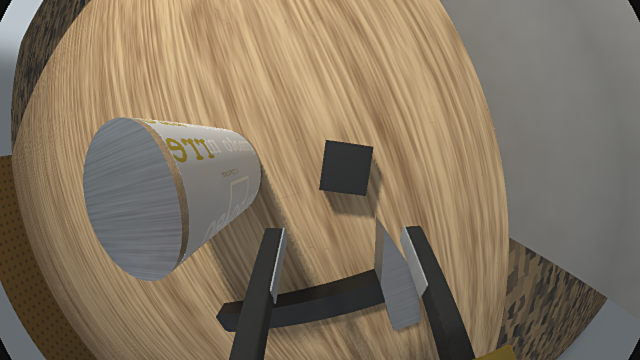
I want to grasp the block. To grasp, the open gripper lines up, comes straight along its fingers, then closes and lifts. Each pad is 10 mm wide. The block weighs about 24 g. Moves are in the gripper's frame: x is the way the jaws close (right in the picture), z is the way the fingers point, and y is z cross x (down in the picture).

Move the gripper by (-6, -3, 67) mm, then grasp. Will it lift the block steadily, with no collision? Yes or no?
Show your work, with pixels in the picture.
Open fingertips: (290, 171) and (369, 171)
Their height above the table: 8 mm
Way in: clear.
The fingers overlap it by 18 mm from their tips.
Width at the pads: 34 mm
Once gripped, the pads press on it about 5° from head-on.
Weight: about 24 g
Center of mass: (344, 166)
The pads can hold that.
Answer: Yes

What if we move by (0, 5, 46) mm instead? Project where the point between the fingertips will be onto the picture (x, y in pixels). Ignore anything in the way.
(339, 195)

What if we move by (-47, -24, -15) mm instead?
(234, 213)

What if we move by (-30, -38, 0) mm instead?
(276, 166)
